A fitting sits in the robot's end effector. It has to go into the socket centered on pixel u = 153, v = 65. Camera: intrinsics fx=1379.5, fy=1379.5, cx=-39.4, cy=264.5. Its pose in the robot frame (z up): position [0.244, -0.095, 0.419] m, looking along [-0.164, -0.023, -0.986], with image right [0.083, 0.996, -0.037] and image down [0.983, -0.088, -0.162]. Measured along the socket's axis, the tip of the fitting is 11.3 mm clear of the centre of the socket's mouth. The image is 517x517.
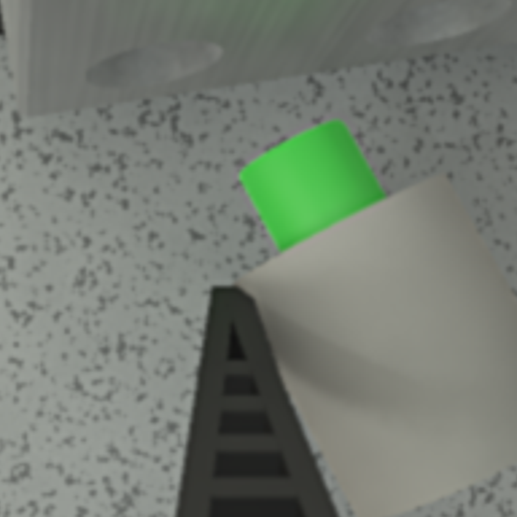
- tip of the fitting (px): [289, 147]
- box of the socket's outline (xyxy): [85, 40, 222, 87]
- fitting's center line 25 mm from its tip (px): [376, 303]
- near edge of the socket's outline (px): [146, 46]
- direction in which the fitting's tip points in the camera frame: [-0.45, -0.88, 0.15]
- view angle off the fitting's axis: 84°
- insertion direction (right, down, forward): [-0.15, -0.98, 0.17]
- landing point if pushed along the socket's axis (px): [274, 70]
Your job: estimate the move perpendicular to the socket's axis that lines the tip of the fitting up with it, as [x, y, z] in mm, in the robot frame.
[1.2, -18.6, 11.8]
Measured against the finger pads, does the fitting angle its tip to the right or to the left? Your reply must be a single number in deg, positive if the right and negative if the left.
-27
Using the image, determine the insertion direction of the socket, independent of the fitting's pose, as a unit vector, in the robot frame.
[-1.00, -0.06, 0.00]
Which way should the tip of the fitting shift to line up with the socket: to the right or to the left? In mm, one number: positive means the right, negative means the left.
-16.0
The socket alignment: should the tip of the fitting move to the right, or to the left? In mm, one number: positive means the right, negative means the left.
-16.0
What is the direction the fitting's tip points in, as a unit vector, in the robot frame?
[-0.93, -0.37, 0.01]
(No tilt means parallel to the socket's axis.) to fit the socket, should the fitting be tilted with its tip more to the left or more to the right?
right
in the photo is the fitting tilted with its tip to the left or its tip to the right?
left
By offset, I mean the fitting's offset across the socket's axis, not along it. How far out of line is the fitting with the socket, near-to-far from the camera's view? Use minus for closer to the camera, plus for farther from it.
+15.2 mm
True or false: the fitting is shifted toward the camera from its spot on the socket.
False
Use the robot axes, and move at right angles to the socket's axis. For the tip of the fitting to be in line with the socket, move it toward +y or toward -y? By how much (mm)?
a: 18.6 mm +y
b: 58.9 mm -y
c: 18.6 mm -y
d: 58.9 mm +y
c
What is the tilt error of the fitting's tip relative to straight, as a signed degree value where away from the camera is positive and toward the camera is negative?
-4°
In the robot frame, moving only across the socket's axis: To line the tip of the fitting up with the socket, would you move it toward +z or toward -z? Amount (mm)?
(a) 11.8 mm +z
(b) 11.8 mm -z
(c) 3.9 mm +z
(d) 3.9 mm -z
a
